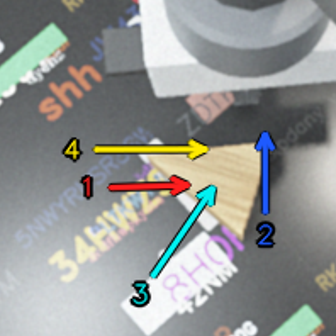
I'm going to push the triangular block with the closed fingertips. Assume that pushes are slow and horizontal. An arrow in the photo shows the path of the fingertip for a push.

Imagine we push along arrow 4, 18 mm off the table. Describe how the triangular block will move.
It slides along with almost no turn.
